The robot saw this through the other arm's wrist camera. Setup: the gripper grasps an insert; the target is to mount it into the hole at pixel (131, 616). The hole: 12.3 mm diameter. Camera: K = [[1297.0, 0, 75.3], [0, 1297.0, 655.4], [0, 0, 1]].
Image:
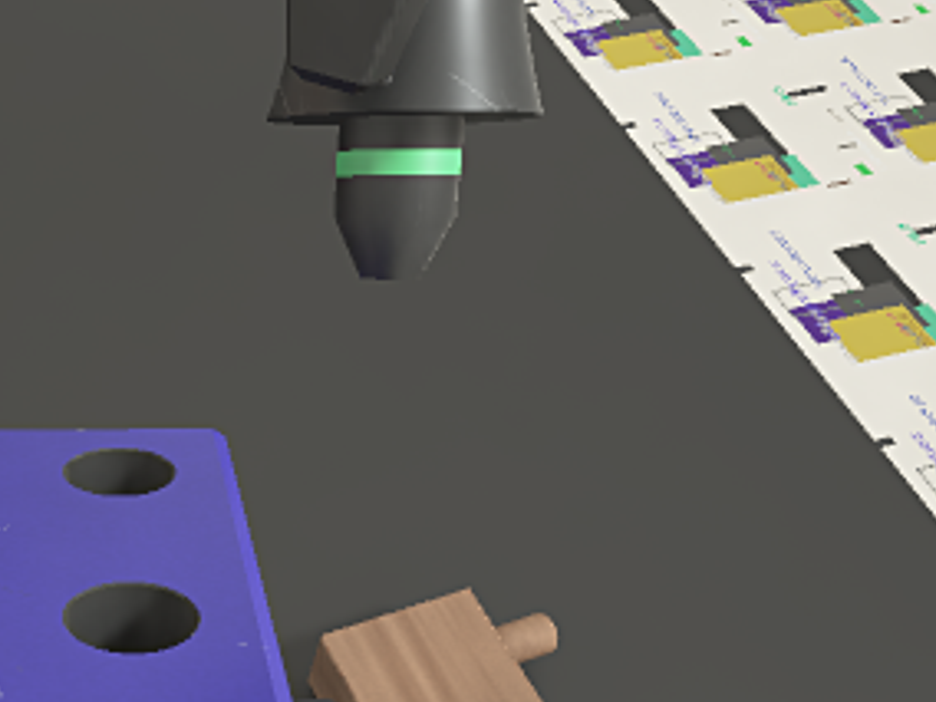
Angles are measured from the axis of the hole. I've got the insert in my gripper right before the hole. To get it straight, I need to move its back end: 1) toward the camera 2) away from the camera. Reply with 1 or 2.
1

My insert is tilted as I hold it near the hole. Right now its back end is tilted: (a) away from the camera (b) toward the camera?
a

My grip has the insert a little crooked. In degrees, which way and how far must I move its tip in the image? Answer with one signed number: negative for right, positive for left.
2°

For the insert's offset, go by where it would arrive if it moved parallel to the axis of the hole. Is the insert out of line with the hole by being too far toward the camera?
No

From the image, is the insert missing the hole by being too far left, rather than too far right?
No

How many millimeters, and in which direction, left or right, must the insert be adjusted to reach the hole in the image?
21.5 mm, left

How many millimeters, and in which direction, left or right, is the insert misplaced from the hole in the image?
21.5 mm, right
